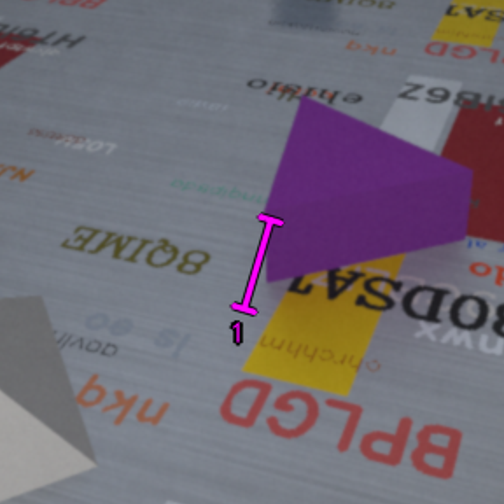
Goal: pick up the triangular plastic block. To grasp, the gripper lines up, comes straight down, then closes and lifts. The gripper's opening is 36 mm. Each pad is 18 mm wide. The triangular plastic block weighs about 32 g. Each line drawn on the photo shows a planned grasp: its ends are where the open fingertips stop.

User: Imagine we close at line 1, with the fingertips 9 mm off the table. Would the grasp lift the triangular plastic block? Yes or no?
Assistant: No
